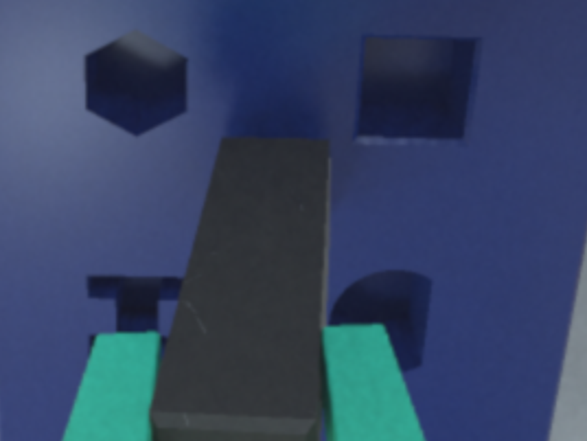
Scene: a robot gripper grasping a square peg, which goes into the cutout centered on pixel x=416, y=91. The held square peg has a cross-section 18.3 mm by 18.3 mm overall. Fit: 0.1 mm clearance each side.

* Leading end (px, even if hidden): [276, 182]
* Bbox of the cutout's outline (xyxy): [357, 39, 477, 142]
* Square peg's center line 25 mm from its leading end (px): [264, 268]
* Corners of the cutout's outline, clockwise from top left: [366, 39], [477, 42], [464, 142], [357, 139]
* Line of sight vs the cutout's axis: 26.7°
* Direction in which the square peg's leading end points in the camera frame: [0.10, -0.37, 0.92]
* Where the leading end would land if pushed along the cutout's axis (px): [276, 176]
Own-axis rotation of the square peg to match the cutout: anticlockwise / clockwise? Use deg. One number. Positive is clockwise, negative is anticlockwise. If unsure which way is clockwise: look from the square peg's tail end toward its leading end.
3.7
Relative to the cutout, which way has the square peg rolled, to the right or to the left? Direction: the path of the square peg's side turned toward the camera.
Left
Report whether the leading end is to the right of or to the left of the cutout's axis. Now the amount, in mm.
26.7 mm left
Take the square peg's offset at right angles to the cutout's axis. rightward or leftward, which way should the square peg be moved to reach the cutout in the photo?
rightward
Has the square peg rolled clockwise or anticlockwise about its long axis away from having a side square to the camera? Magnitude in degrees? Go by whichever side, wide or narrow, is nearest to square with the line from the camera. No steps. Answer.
8.1° anticlockwise
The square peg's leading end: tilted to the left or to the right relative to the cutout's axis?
Right
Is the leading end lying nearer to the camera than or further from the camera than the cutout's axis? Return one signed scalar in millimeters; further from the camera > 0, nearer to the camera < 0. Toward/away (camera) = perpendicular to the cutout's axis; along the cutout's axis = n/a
10.0
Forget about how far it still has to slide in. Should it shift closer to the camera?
Yes
